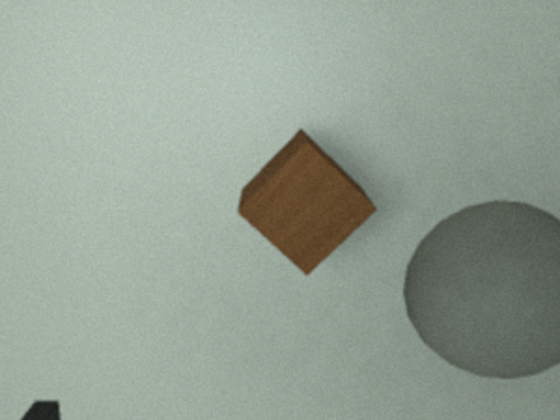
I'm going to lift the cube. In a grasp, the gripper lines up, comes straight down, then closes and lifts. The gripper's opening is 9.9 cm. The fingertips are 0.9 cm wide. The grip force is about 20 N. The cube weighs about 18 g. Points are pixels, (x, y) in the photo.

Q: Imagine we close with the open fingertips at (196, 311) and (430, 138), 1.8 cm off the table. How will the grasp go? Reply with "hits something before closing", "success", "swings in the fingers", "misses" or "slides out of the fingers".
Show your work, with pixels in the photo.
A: Way in: clear.
The fingers overlap it by 1.3 cm from their tips.
Width at the pads: 3.0 cm
Once gripped, the pads press on it head-on.
Weight: about 18 g
Center of mass: (303, 198), 0.9 cm horizontally from the middle of where it's gripped
The pads can hold that.
Answer: success
